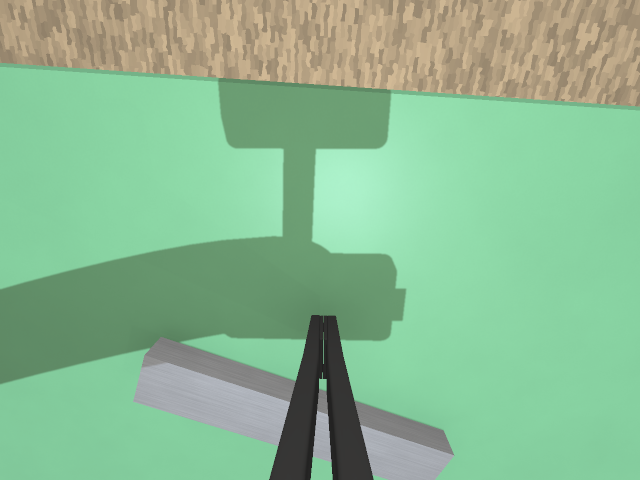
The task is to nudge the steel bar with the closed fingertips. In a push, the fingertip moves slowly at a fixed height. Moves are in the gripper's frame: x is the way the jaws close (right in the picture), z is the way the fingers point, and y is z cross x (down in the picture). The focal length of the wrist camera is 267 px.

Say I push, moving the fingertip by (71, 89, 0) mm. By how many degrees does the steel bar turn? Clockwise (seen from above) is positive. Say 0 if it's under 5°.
11
